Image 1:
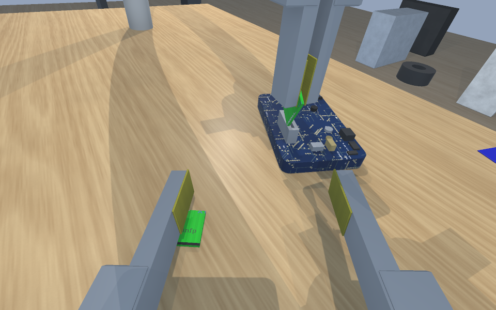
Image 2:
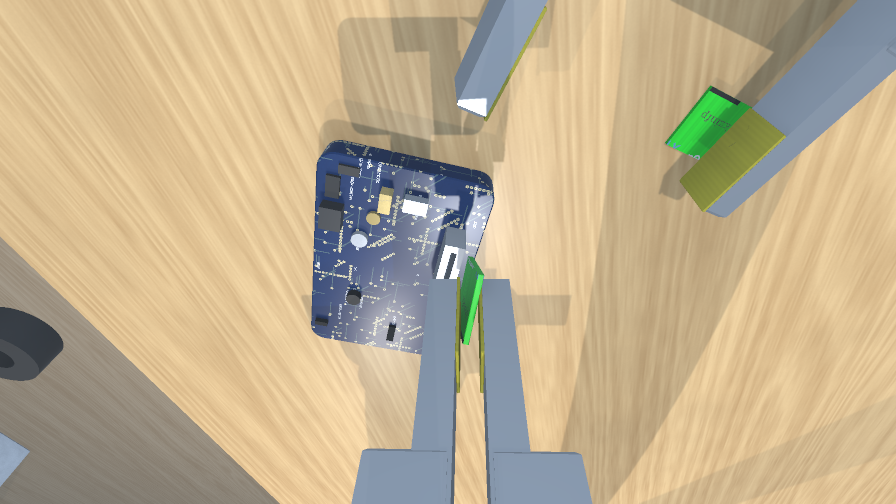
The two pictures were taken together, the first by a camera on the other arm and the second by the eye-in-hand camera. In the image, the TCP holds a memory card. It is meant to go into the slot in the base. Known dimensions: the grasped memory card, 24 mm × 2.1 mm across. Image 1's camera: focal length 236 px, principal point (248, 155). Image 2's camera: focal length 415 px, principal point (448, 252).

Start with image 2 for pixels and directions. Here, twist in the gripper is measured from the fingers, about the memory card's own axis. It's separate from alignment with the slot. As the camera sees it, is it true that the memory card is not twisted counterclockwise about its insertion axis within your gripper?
Yes
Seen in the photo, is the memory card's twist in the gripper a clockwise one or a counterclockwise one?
It's a clockwise twist.
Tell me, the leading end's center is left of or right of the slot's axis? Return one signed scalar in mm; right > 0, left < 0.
7.0
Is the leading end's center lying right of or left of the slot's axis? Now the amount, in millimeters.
right, 7.0 mm
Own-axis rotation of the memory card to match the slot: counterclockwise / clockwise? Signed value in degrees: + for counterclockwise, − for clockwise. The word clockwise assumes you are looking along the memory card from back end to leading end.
-1
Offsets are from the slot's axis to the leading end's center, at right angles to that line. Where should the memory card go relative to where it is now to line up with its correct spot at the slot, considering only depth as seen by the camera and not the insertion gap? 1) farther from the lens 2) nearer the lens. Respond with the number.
1
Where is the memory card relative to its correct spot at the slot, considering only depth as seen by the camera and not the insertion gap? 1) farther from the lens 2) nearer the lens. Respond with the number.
2
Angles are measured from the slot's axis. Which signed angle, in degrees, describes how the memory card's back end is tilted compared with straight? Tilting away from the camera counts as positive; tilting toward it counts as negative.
-28°
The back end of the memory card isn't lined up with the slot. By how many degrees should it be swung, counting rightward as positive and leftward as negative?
-5°
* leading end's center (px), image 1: (285, 112)
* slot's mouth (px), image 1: (288, 119)
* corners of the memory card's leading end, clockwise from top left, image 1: (281, 99), (284, 99), (289, 126), (286, 126)
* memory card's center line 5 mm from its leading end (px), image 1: (287, 109)
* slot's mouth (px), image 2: (447, 275)
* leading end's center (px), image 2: (464, 285)
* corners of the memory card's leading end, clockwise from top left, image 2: (467, 255), (473, 256), (460, 314), (455, 313)
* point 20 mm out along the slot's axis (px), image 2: (445, 309)
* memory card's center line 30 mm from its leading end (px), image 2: (472, 308)
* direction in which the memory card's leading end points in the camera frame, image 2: [-0.05, -0.17, 0.98]
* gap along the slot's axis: 9.8 mm
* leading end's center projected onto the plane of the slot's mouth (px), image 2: (464, 269)
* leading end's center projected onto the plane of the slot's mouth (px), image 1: (283, 123)
